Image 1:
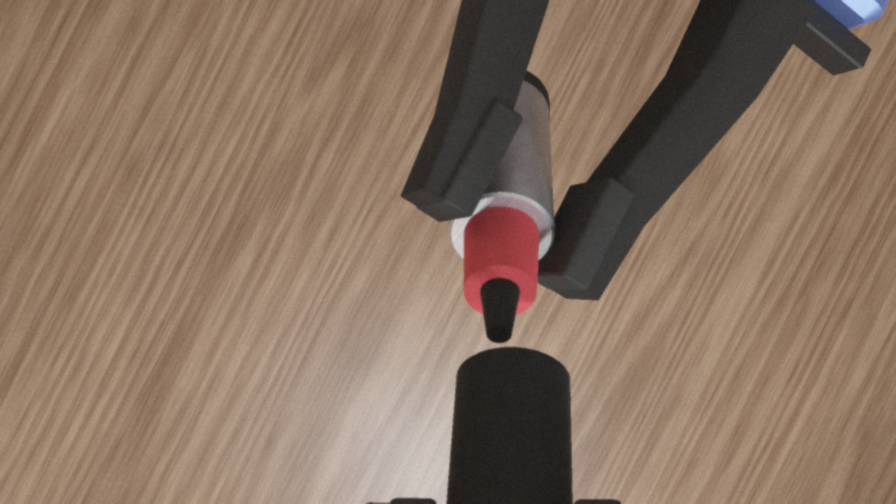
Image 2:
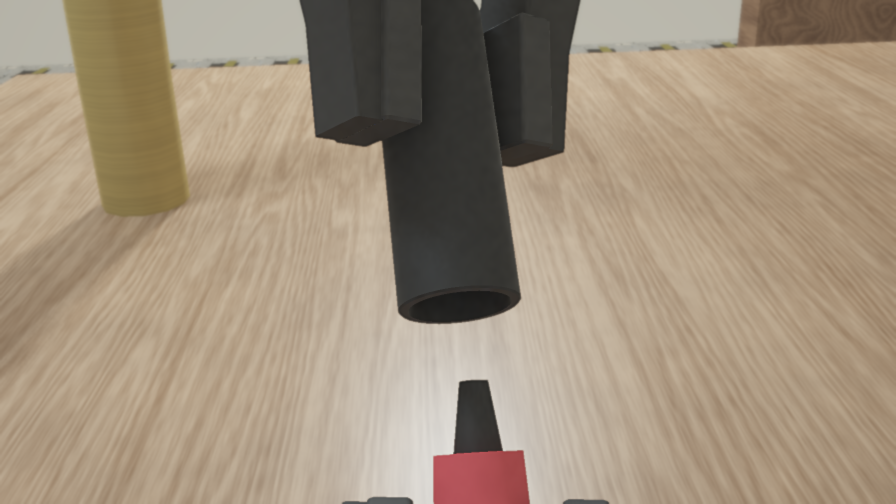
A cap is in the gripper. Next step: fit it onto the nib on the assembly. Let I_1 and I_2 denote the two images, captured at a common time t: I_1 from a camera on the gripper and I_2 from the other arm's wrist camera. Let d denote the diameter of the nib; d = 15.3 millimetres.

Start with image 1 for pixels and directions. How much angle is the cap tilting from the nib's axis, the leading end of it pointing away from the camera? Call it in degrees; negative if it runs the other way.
-7

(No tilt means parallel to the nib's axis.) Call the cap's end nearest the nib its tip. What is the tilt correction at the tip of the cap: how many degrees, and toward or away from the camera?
7° away from the camera

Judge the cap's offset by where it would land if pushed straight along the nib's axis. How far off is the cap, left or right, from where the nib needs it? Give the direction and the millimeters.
2.6 mm right

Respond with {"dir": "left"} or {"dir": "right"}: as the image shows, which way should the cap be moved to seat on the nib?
{"dir": "left"}

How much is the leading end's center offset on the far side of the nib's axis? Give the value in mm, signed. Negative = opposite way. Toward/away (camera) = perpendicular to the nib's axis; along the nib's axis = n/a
-1.3

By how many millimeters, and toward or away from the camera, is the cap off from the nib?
1.3 mm toward the camera.

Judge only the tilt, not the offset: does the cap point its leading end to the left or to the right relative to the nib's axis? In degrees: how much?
Right, 1 degree
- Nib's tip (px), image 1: [499, 334]
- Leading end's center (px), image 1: [513, 378]
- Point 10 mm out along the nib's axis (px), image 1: [497, 377]
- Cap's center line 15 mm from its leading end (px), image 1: [510, 459]
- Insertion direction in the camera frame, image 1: [0.06, -0.67, 0.74]
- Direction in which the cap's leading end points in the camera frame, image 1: [0.07, -0.75, 0.66]
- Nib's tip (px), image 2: [473, 380]
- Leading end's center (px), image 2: [459, 307]
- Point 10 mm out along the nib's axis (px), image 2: [469, 316]
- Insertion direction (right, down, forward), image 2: [0.06, 0.97, -0.23]
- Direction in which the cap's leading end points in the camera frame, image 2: [0.11, 0.94, -0.34]
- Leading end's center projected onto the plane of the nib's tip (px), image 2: [464, 379]
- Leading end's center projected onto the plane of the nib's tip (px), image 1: [513, 330]

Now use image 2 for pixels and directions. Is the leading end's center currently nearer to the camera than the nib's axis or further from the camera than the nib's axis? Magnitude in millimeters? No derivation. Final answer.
Nearer, 2.5 mm

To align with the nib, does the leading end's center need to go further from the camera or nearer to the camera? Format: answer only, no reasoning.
Further
